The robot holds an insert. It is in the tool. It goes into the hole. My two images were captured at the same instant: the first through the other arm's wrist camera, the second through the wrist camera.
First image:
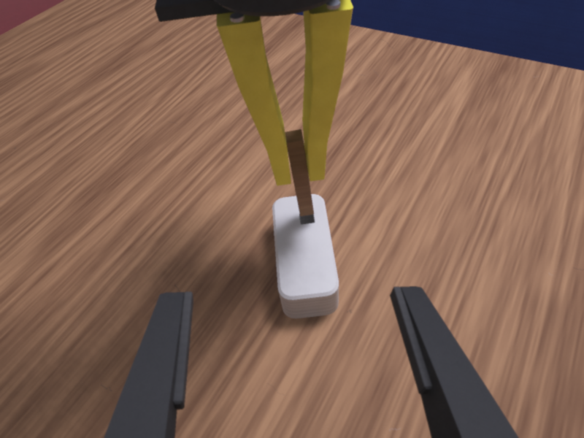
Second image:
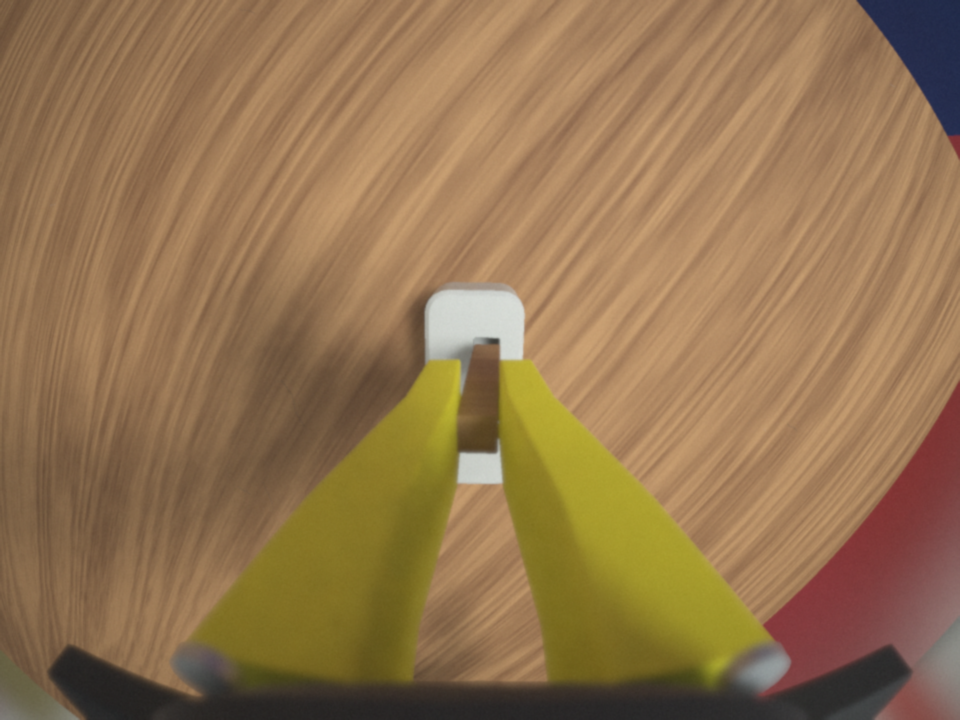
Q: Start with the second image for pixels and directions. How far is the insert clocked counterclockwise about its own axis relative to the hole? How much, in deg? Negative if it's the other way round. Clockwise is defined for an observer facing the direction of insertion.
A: 1
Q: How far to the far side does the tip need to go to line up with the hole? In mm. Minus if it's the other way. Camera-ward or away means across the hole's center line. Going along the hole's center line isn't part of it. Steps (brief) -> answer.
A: The second image: tip at (487, 357), hole at (486, 350)
The first image: tip at (306, 209), hole at (306, 217)
Let g be the gap along the axis, d the offset away from the second image's camera, and s the offset to the right in the second image
s ≈ 0.1 mm
In the second image it looks 2.3 mm out along the axis: 0.26 g + 0.97 d = 2.3
In the first image it looks 5.3 mm out along the axis: 0.62 g - 0.78 d + 0.09 s = 5.3
Solving: g = 8.6 mm, d = 0.1 mm
So: -0.1
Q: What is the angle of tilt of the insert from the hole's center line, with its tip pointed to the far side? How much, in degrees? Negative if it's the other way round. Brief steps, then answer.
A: Tip at (487, 357)
50 mm back along its center line: (479, 413)
If it were straight, that would be at (490, 413)
The difference has a component of 0.8 px to the near side
At about 3.78 px/mm, that's 0.8 / 3.78 = 0.2 mm
Its rear end leans asin(0.2 / 50) = 0° that way
So: 0
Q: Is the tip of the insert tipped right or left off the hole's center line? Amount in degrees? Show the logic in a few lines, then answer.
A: Tip at (487, 357)
50 mm back along its center line: (479, 413)
If it were straight, that would be at (490, 413)
The difference has a component of 10.3 px left
At about 4.12 px/mm, that's 10.3 / 4.12 = 2.5 mm
Its rear end leans asin(2.5 / 50) = 3° that way, so its tip points right
So: 3° right
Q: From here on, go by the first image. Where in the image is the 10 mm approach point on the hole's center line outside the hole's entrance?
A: (306, 208)
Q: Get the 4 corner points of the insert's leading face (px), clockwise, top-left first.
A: (298, 205), (312, 203), (314, 214), (300, 216)
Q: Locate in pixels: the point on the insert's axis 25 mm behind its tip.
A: (301, 183)
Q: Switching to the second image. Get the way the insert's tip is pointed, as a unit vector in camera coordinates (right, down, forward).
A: [0.05, -0.28, 0.96]
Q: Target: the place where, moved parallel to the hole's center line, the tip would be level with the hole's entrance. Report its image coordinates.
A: (486, 350)
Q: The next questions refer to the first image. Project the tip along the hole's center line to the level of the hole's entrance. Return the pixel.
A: (307, 217)
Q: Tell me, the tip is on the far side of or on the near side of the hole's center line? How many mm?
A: 0.1 mm to the near side
